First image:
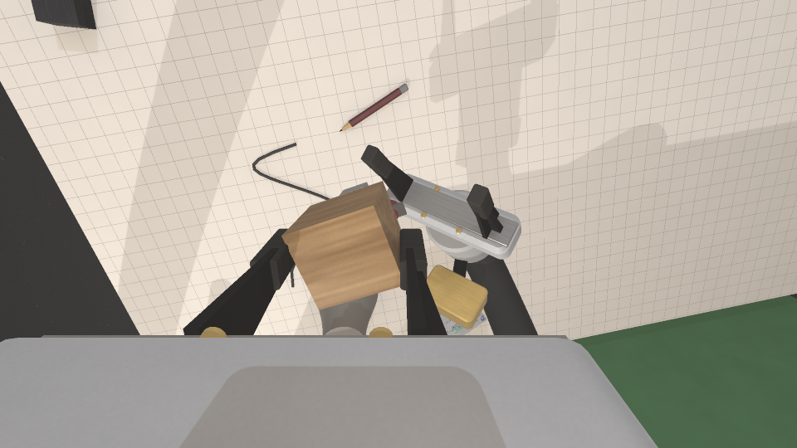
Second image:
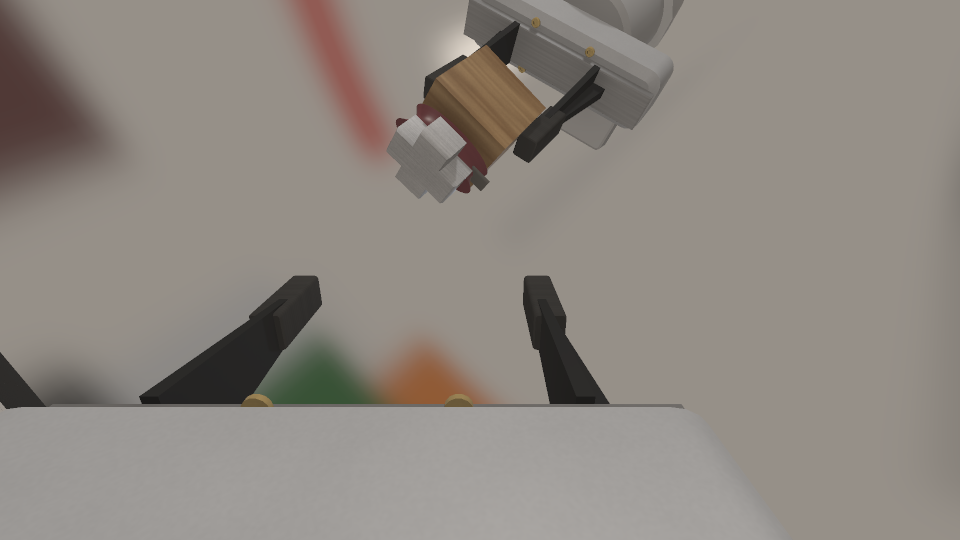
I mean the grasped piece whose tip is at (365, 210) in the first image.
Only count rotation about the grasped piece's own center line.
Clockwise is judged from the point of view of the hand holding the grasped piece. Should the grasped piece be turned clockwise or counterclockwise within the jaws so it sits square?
clockwise

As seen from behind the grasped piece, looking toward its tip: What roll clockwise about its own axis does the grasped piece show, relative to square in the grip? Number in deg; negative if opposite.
-20

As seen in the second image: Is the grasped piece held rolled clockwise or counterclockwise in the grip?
clockwise

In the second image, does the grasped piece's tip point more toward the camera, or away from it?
toward
